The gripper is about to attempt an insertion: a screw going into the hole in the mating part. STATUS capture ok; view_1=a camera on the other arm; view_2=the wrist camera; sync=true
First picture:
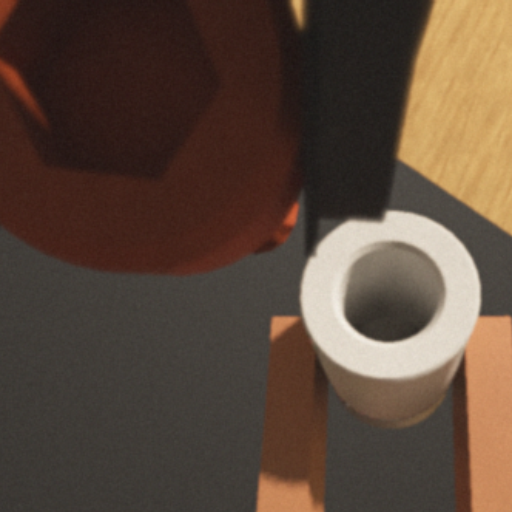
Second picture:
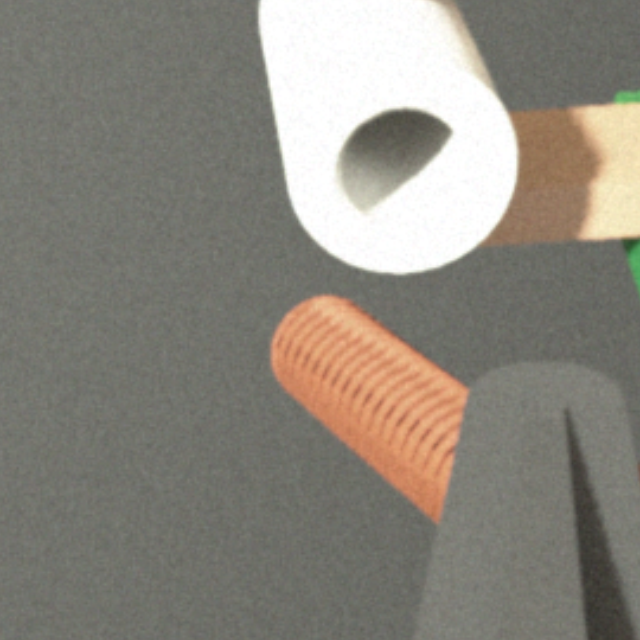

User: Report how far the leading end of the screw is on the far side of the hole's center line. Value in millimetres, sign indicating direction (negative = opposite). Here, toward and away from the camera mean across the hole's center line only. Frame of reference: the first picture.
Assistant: 15.4

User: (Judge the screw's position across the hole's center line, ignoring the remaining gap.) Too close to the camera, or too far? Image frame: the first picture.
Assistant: Too far.

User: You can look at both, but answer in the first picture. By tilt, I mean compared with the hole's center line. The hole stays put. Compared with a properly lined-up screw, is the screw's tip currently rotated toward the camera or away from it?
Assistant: The tip is rotated 24° away from the camera.
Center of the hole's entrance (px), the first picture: (388, 292)
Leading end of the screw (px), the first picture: (253, 208)
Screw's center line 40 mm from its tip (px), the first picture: (160, 120)
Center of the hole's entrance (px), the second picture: (405, 173)
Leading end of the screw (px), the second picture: (319, 345)
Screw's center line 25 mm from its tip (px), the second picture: (444, 447)
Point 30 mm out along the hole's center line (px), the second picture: (459, 343)
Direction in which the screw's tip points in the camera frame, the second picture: [-0.58, -0.48, 0.66]
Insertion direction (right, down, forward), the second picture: [-0.22, -0.67, 0.71]
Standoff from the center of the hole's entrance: 2.3 mm
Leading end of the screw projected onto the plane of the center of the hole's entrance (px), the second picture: (317, 333)
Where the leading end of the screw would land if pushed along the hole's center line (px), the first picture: (257, 217)

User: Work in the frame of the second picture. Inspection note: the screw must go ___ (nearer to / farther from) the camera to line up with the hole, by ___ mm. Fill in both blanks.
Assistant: Nearer to, 16.4 mm

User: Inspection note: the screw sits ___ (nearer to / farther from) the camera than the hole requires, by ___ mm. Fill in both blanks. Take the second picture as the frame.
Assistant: Farther from, 16.4 mm
